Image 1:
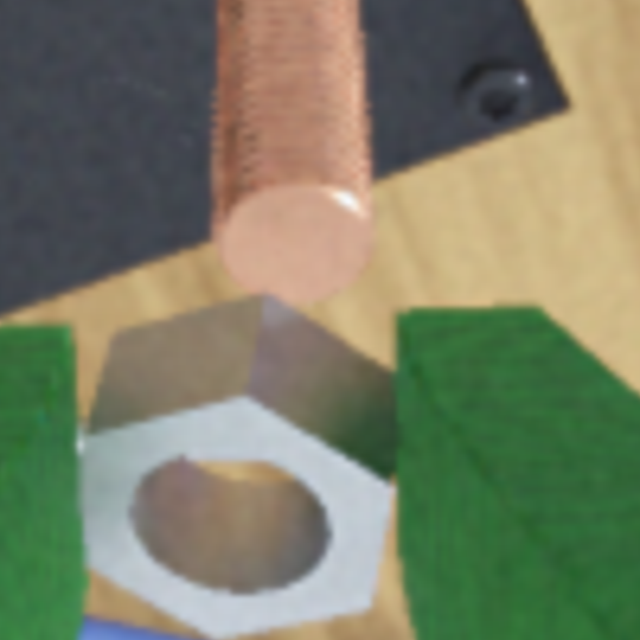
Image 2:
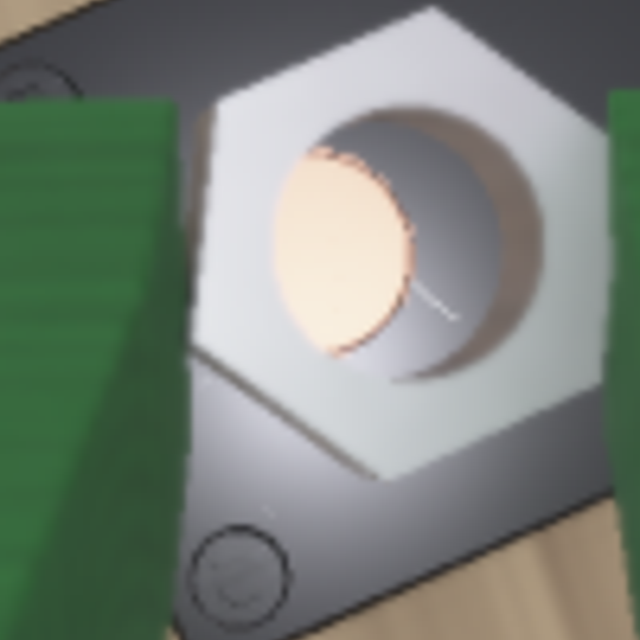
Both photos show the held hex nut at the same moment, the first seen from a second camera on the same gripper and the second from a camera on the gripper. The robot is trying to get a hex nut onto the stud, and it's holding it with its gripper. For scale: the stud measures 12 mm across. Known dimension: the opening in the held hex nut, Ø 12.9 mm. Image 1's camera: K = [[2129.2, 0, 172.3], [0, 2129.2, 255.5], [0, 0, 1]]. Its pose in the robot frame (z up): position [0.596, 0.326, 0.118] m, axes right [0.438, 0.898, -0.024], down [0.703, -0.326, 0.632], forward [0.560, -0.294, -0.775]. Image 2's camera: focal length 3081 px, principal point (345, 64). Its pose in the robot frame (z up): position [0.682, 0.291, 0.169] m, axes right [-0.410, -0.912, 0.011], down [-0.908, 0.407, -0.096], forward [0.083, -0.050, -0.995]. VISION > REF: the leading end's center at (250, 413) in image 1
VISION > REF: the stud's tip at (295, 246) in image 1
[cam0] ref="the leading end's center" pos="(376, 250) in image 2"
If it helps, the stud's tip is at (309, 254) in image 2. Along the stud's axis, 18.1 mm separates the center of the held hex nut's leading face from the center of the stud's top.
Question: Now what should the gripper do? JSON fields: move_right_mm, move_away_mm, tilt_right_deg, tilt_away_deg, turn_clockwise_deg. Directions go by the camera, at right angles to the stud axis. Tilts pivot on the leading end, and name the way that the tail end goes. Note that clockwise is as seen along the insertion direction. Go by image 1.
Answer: {"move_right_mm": 3.3, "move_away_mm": 0.5, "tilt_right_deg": 8, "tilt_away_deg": 0, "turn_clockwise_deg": 0}
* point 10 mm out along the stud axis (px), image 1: (298, 337)
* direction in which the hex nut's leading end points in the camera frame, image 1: [0.16, -0.63, 0.76]
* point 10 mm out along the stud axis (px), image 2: (309, 247)
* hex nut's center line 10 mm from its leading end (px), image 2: (409, 242)
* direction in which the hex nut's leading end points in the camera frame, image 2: [-0.15, 0.09, 0.98]
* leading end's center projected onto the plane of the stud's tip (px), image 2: (369, 261)
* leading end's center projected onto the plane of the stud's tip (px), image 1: (249, 242)
